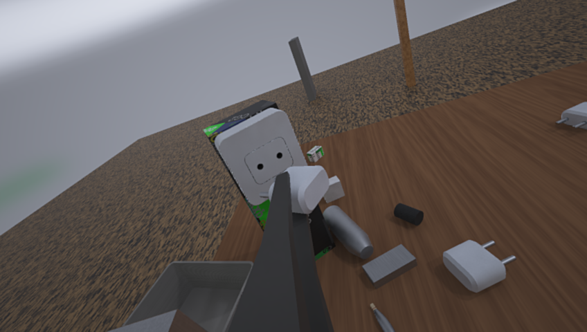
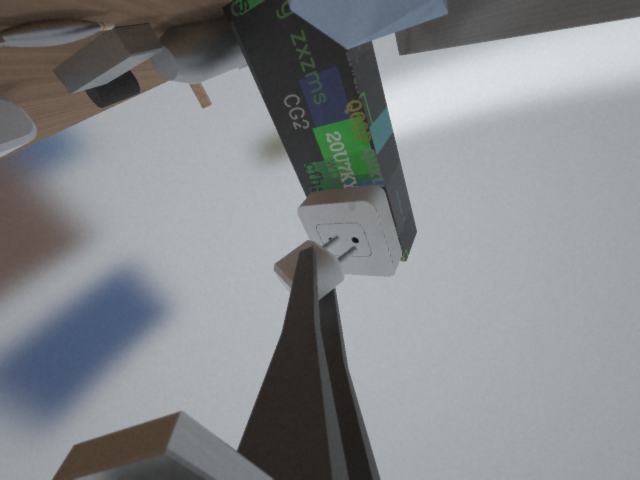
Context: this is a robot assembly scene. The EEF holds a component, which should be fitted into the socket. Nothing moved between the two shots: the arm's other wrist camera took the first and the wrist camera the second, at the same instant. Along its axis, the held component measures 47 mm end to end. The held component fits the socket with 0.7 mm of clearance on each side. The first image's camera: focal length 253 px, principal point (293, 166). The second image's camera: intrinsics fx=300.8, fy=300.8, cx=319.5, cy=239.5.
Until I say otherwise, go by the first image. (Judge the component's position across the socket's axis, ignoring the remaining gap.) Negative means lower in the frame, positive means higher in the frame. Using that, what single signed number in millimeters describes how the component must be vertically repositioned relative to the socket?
+15.9 mm

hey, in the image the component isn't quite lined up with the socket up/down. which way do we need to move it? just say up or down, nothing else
up

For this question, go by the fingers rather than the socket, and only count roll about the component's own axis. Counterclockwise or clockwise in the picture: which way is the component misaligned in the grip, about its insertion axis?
clockwise

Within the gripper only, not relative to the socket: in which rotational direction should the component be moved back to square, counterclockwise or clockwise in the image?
Counterclockwise

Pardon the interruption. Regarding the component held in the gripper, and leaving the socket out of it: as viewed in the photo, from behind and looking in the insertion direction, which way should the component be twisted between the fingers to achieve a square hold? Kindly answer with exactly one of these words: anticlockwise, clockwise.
anticlockwise

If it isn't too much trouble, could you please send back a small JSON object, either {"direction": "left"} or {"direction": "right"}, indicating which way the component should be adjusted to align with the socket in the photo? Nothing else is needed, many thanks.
{"direction": "right"}

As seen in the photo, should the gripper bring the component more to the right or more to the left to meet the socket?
It should bring it more to the right.

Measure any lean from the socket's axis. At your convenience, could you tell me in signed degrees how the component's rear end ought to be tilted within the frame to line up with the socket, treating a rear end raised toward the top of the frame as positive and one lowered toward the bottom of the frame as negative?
-13°

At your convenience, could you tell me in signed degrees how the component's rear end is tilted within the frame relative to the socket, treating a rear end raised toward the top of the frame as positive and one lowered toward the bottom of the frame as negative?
+13°

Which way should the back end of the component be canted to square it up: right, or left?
It should be canted left.
